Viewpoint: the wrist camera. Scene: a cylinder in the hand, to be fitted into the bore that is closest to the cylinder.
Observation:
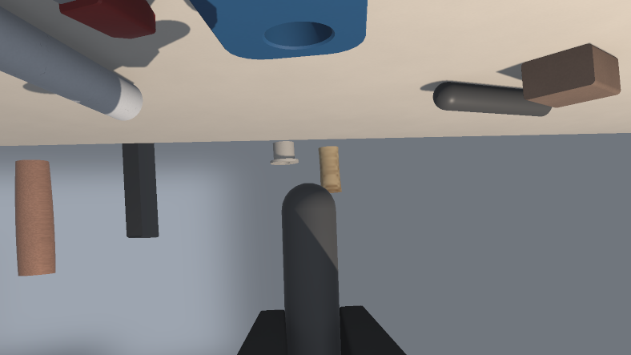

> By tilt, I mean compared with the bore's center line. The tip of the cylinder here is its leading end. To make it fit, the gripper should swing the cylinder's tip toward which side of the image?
Left
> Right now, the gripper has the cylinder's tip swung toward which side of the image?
Right
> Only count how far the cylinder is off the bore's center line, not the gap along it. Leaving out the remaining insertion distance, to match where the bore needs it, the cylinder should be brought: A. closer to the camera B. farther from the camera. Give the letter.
B
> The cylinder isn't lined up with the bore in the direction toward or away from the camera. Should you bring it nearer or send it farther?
Farther
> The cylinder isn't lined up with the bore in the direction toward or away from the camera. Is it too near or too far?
Too near
